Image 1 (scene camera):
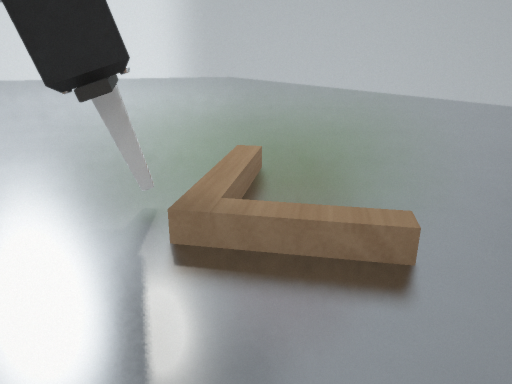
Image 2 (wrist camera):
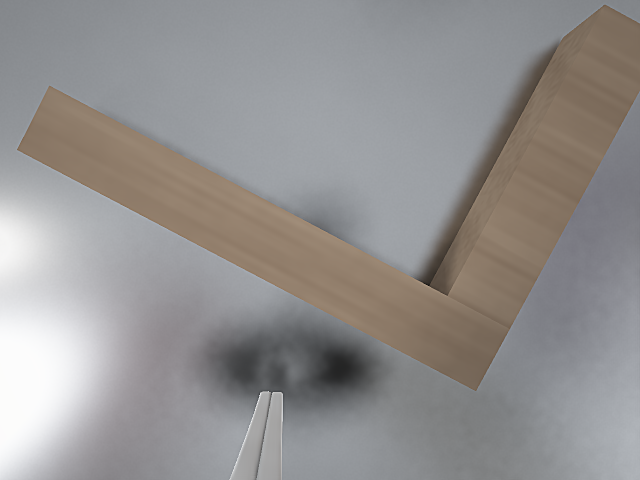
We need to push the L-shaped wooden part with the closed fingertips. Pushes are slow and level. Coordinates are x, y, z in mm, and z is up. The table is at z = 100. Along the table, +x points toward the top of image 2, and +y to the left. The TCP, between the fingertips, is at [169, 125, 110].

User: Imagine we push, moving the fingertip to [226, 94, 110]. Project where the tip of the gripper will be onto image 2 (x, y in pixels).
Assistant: [378, 209]

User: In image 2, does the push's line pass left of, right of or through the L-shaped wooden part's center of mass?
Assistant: Through it

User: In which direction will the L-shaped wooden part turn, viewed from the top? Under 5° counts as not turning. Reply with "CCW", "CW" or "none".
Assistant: none
